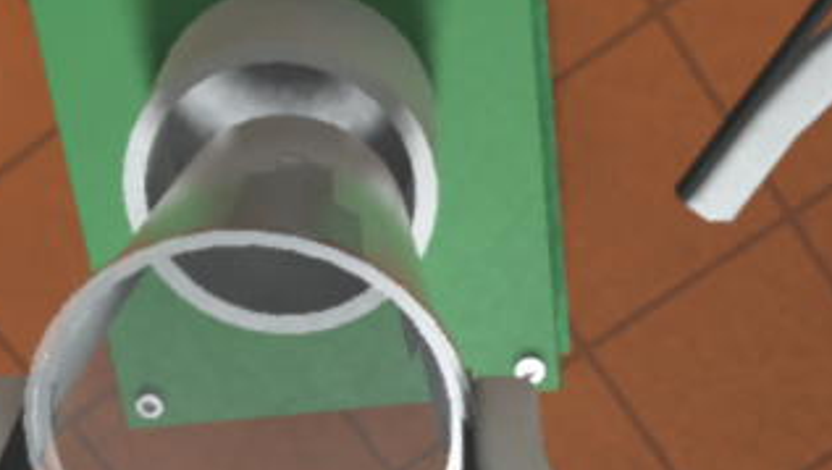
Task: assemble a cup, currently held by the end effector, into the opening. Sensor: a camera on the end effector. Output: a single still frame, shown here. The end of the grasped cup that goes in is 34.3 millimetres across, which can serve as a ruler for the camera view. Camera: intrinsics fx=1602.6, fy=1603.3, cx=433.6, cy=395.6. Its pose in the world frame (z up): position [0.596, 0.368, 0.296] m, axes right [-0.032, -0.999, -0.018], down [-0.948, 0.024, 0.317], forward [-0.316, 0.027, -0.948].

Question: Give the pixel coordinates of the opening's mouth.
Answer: (280, 194)
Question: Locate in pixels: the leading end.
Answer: (289, 225)
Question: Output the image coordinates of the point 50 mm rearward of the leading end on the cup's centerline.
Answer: (259, 393)
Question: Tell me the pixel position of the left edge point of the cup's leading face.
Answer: (174, 201)
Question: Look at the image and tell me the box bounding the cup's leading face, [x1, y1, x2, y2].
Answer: [173, 114, 406, 329]
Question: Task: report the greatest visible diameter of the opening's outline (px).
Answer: 273 px
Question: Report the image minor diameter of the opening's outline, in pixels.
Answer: 250 px
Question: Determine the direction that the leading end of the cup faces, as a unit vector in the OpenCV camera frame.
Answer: [-0.01, -0.49, 0.87]
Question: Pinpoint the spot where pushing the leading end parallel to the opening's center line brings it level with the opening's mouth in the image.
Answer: (292, 209)
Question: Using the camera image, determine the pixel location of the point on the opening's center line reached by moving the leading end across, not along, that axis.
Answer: (277, 210)
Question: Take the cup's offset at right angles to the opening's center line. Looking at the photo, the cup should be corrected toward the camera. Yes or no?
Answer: Yes
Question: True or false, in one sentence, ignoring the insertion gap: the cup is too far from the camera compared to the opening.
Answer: True, it is too far from the camera.
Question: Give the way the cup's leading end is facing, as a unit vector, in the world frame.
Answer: [0.19, 0.02, -0.98]
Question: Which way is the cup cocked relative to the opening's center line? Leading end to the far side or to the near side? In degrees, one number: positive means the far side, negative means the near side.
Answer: 0
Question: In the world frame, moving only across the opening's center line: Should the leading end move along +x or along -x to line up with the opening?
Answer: +x
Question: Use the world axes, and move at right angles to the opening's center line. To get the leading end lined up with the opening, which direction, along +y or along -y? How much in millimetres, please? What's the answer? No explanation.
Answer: +y, 1.6 mm
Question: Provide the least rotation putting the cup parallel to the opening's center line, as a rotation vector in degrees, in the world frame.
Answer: [0, 0, 0]
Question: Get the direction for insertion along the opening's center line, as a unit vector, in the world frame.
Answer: [0.19, 0.01, -0.98]
